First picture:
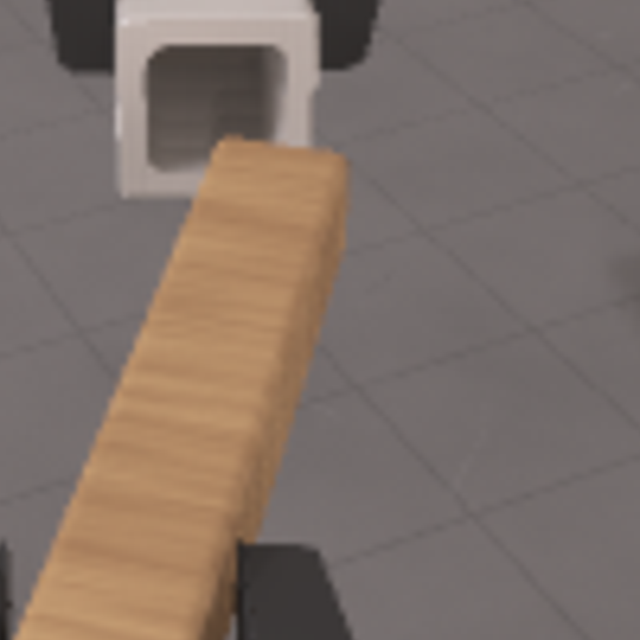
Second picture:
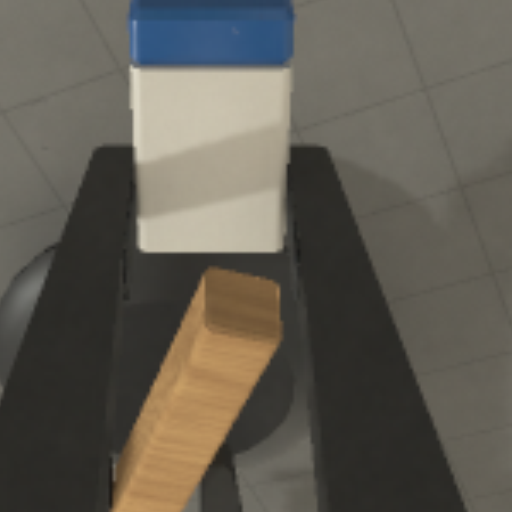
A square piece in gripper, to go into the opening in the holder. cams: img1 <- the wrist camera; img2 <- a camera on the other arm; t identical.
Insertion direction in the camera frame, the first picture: [-0.02, -0.56, 0.82]
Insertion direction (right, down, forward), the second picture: [0.00, -0.88, -0.47]

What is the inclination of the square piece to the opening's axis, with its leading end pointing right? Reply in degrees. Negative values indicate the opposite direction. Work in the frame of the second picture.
17

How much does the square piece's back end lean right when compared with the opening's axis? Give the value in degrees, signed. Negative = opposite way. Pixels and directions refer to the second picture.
-17

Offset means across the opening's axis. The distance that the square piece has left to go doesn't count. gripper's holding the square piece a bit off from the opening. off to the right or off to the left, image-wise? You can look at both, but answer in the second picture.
to the right
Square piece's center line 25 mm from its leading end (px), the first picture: (230, 343)
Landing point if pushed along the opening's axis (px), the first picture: (266, 112)

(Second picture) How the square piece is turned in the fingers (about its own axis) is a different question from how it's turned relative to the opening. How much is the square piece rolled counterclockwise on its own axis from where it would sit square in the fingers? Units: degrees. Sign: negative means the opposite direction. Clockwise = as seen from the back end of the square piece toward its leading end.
1
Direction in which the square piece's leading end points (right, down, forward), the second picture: [0.29, -0.75, -0.59]
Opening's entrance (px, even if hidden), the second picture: (210, 209)
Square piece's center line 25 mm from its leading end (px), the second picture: (205, 377)
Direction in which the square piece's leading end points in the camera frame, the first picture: [0.27, -0.68, 0.69]
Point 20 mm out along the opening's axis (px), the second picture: (210, 297)
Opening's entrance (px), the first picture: (215, 110)
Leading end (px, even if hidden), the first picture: (282, 195)
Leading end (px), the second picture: (244, 302)

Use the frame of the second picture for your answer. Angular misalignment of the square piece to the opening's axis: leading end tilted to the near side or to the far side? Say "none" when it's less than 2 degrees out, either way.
Near side

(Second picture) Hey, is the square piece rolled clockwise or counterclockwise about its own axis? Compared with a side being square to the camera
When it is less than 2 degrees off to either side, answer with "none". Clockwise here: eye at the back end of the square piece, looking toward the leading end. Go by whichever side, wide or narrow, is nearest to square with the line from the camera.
Clockwise
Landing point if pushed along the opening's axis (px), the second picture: (246, 208)

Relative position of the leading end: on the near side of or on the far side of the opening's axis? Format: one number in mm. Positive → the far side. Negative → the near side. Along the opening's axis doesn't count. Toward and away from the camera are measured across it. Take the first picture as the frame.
1.4

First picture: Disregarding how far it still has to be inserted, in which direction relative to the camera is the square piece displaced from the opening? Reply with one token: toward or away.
away
